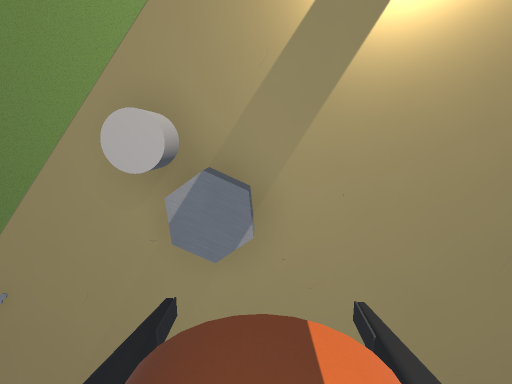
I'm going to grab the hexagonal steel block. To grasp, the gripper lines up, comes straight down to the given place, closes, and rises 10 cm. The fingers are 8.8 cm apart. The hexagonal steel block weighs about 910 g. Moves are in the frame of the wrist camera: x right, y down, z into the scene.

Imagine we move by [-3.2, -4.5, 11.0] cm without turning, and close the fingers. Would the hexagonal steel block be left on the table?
Yes
